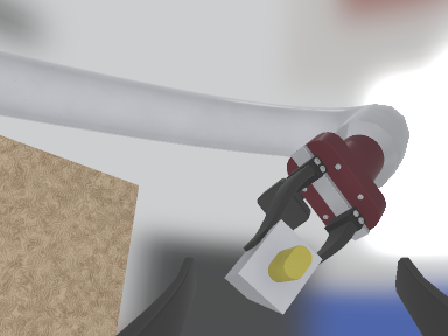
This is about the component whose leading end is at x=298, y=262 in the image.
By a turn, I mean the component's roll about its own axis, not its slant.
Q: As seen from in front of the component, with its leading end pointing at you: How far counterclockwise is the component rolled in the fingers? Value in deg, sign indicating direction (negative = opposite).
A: 8
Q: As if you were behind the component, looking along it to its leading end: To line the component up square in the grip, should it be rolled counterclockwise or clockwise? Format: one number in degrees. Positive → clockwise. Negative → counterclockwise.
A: -8
